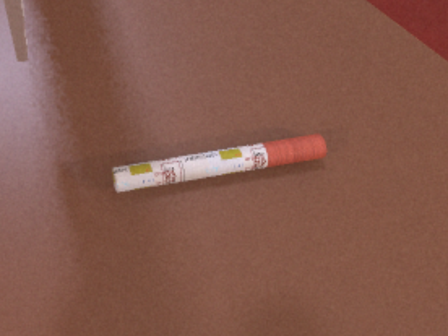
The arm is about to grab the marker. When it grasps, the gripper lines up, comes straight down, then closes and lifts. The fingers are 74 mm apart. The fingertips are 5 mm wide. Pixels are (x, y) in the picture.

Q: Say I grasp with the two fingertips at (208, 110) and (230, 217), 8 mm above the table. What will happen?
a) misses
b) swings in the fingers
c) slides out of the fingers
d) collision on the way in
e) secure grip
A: e
